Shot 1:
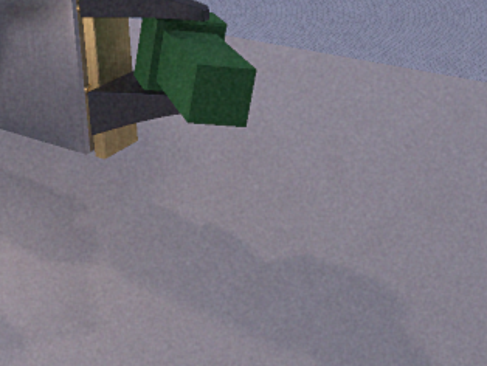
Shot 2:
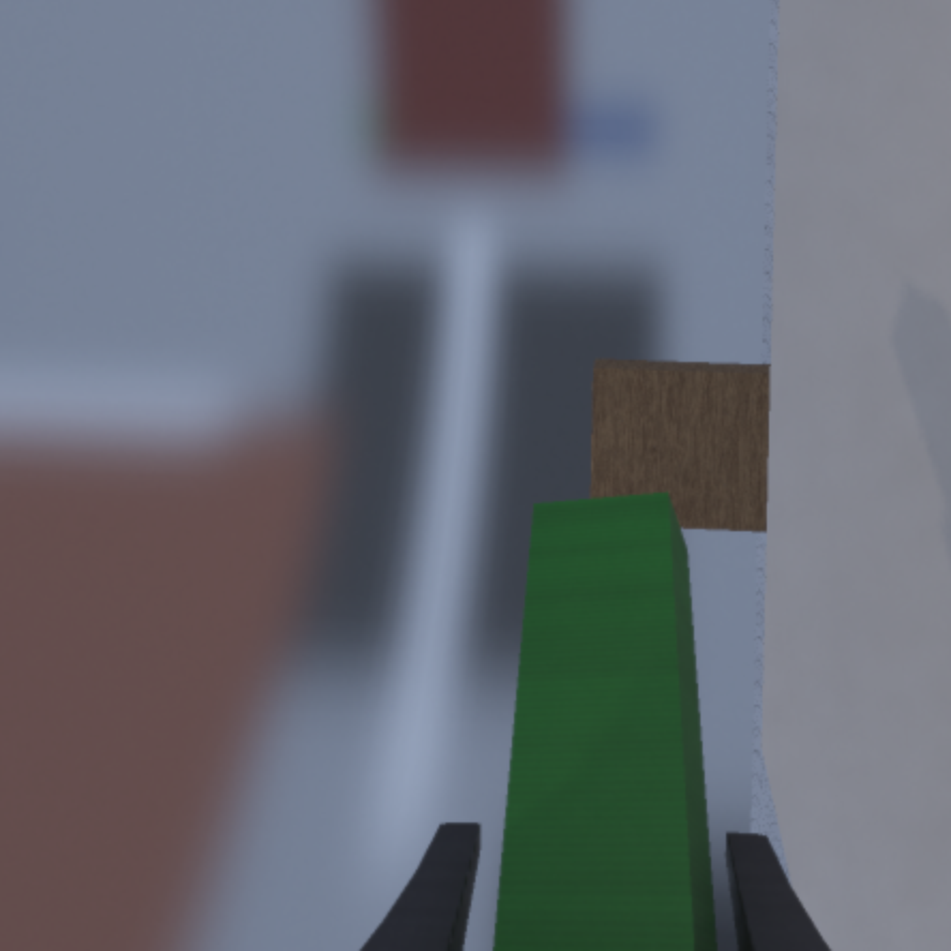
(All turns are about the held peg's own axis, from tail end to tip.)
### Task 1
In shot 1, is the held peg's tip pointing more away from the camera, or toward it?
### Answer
toward

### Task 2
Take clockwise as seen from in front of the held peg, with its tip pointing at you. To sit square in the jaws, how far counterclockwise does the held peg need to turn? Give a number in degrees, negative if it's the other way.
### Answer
13
